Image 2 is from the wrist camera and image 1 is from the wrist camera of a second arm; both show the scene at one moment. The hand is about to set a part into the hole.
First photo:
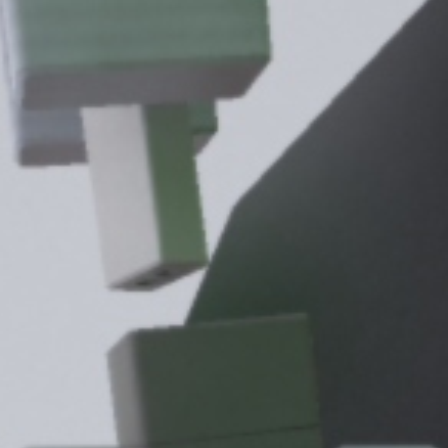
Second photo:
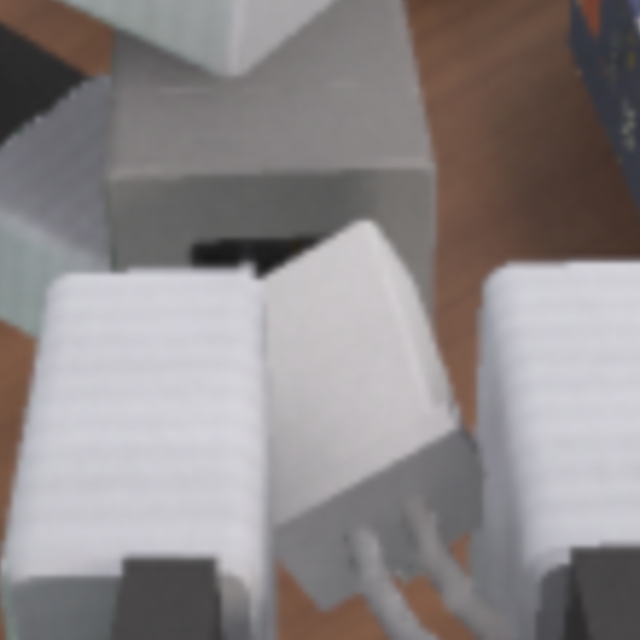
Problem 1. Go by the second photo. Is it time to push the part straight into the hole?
No. Tilt the part's rear end 6 degrees left, pivoting on its tip. Twist it 29 degrees clockwise, as seen from its rear end. Shift the part 2.6 mm left and 2.7 mm away from the camera. Then push it straight in.
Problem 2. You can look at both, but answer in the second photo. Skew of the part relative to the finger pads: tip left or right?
left
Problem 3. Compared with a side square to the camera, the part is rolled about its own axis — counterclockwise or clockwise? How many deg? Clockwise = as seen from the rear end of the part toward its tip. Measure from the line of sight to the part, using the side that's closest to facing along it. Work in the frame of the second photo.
counterclockwise, 17 degrees
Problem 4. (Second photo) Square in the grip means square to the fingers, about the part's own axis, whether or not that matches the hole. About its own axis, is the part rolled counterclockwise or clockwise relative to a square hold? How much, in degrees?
counterclockwise, 29 degrees
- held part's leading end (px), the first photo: x=156, y=278
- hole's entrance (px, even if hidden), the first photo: x=199, y=332
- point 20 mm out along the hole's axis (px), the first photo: x=172, y=93
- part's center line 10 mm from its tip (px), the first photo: x=141, y=165
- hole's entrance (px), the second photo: x=274, y=282
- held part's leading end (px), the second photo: x=321, y=290
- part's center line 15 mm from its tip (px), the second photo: x=369, y=459
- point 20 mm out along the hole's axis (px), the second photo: x=287, y=505
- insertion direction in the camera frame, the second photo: [-0.07, -0.66, 0.75]
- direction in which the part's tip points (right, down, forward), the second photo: [-0.17, -0.65, 0.74]
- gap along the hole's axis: 5.3 mm
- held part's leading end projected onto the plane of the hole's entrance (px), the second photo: x=316, y=238
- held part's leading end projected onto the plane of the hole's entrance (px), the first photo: x=163, y=338
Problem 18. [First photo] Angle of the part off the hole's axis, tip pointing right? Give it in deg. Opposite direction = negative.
1
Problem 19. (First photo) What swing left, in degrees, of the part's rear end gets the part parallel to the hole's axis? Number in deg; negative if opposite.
-1
